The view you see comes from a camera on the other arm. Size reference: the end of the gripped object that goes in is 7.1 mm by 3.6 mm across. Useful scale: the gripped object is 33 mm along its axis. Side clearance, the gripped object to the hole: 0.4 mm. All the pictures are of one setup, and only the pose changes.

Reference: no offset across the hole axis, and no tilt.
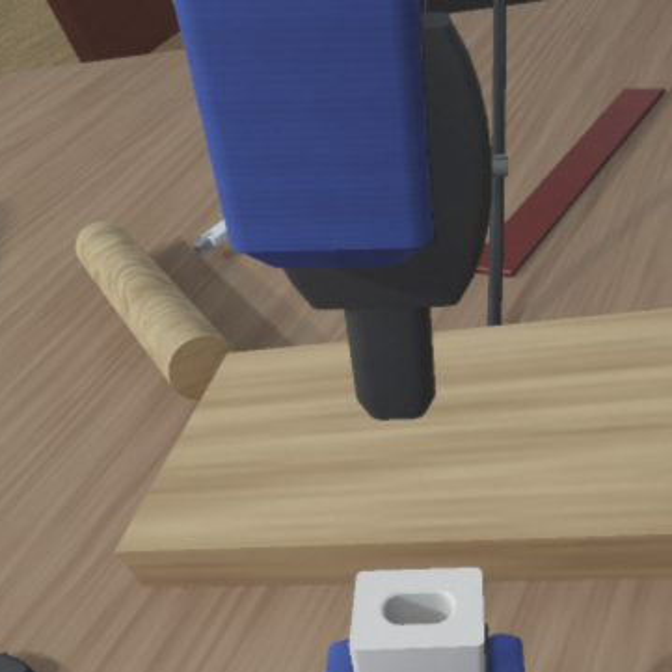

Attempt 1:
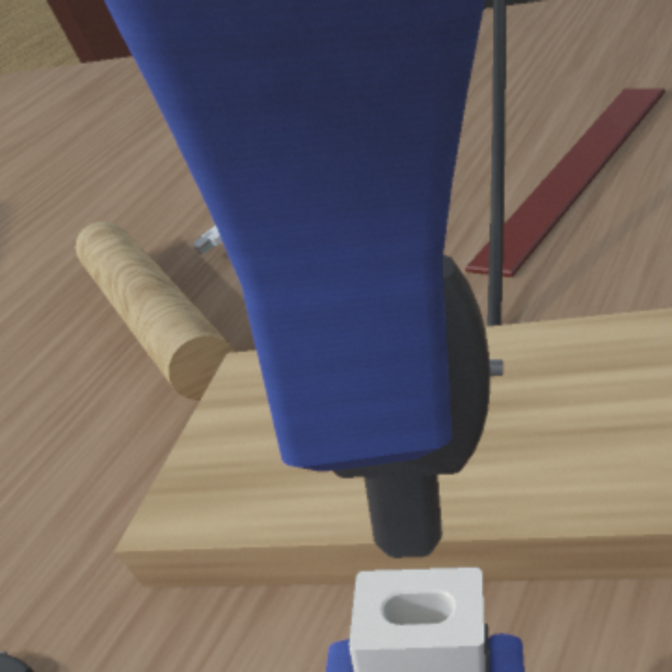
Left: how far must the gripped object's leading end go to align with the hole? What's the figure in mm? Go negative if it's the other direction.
0
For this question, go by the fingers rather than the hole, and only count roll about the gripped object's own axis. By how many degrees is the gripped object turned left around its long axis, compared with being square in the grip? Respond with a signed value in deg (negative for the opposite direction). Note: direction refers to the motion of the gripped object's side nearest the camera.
9
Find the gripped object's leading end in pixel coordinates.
(409, 547)
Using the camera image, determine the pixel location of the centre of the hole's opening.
(418, 607)

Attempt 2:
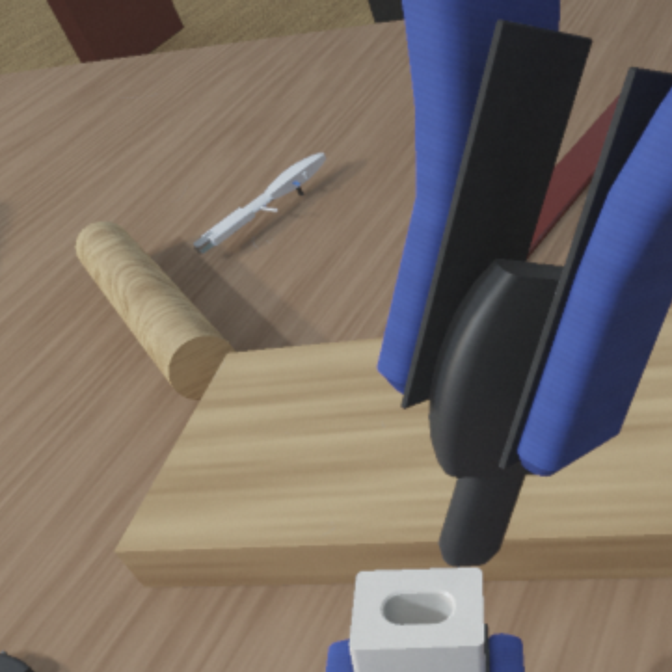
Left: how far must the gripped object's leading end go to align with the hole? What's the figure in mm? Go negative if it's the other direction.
5
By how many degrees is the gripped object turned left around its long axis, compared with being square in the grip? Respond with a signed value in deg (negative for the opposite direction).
29
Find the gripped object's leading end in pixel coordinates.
(465, 558)
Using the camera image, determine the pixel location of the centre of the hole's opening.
(418, 607)

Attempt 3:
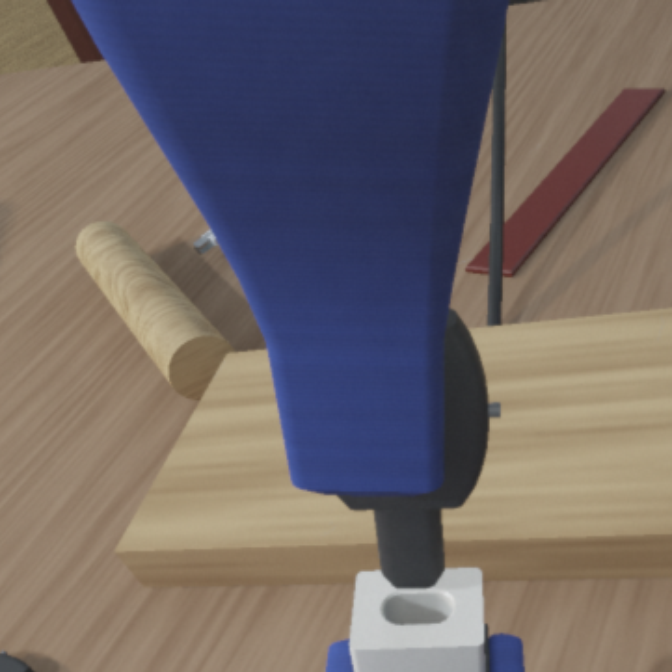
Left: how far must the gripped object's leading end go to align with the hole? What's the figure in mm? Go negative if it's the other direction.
0
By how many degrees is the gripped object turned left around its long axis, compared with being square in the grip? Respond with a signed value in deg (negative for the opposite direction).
0
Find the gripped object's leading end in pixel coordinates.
(414, 580)
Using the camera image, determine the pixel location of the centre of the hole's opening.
(418, 607)
